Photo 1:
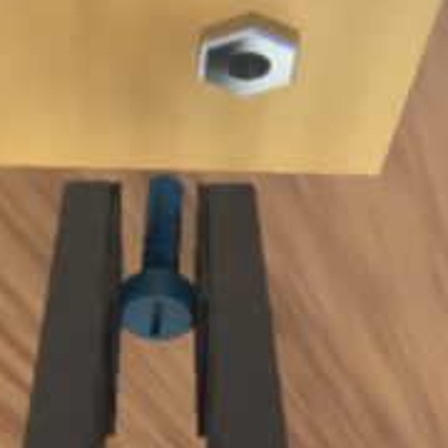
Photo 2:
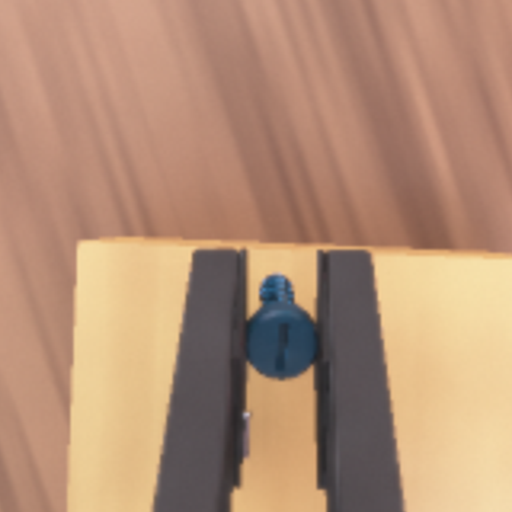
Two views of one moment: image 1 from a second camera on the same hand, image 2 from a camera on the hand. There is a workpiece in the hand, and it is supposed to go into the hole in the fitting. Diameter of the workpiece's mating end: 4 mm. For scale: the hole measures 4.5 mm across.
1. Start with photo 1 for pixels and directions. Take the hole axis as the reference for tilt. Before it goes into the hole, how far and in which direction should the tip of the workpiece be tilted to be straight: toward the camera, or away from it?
15° toward the camera

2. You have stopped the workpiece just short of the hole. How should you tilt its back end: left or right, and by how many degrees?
Right, 2°

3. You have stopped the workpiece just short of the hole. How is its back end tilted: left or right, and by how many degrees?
Left, 2°

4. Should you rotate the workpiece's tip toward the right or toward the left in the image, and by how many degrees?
Toward the left, 2°

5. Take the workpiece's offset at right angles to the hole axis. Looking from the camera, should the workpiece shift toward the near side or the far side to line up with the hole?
Near side

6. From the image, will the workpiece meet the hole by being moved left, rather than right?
No
